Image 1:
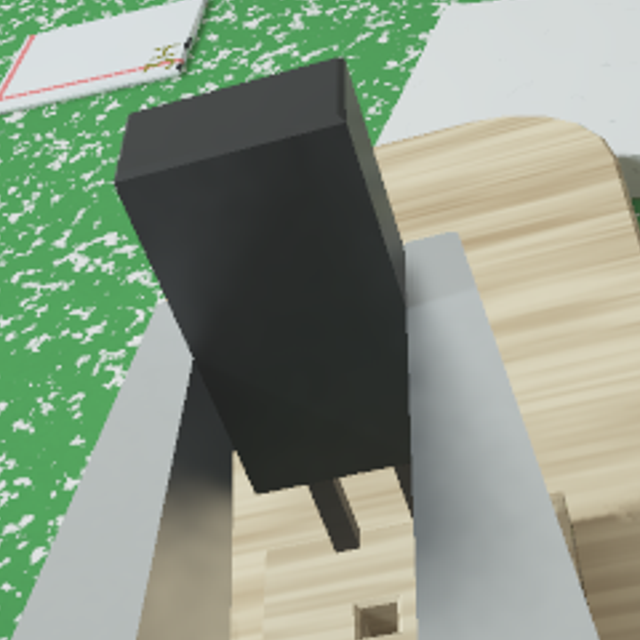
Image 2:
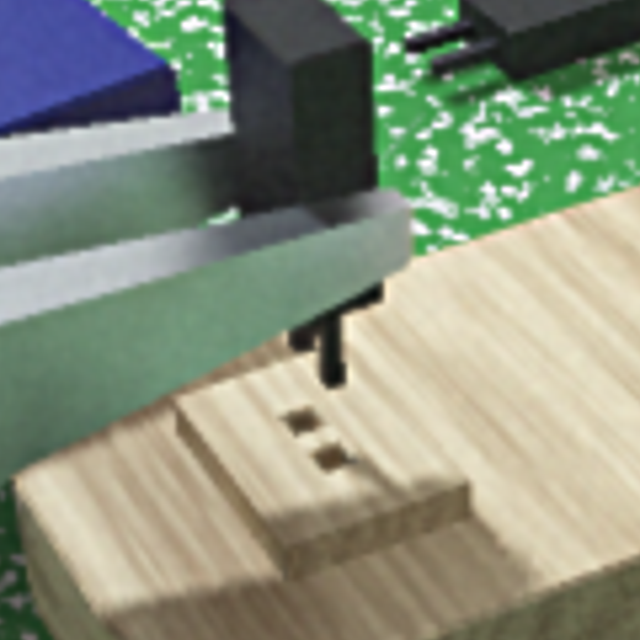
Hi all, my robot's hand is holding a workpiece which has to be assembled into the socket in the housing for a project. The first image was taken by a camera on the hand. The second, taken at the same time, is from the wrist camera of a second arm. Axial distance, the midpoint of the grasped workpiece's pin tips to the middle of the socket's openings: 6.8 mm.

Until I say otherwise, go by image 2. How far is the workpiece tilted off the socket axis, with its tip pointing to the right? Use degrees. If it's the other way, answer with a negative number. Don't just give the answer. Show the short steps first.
Tip at (317, 365)
20 mm back along its center line: (302, 136)
If it were straight, that would be at (302, 136)
The difference has a component of 0.0 px to the right
At about 14.34 px/mm, that's 0.0 / 14.34 = 0.0 mm
Its back end leans asin(0.0 / 20) = 0° that way
Answer: 0

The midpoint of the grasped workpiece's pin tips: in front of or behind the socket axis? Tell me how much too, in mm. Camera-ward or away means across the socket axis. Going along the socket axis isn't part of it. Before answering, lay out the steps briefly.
Image 2: tip at (317, 365), socket at (318, 438)
Image 1: tip at (388, 533), socket at (417, 610)
Let g be the gap along the axis, d the offset away from image 2's camera, and s the offset to the right in image 2
s ≈ 0.3 mm
In image 2 it looks 5.5 mm out along the axis: 0.78 g + 0.62 d = 5.5
In image 1 it looks 0.1 mm across the axis (right is positive): -0.8 d + 0.6 s = 0.1
Solving: g = 7.0 mm, d = 0.1 mm
Answer: Behind, 0.1 mm

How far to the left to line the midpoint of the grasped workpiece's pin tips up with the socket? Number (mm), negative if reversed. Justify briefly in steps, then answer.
Tip at (317, 365), socket at (318, 438)
Gap along the axis ≈ 6.8 mm
Pushed straight in, it lands at (322, 436)
Its miss has a component of 4.3 px to the right
Scale that way ≈ 13.19 px/mm
Offset = 4.3 / 13.19 = 0.3 mm
Answer: 0.3
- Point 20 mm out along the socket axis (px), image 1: (327, 375)
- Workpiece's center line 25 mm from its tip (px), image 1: (258, 192)
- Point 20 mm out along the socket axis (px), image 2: (303, 219)
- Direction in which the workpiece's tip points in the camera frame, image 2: [0.10, 0.81, 0.58]
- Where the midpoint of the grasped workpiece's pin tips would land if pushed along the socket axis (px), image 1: (416, 605)
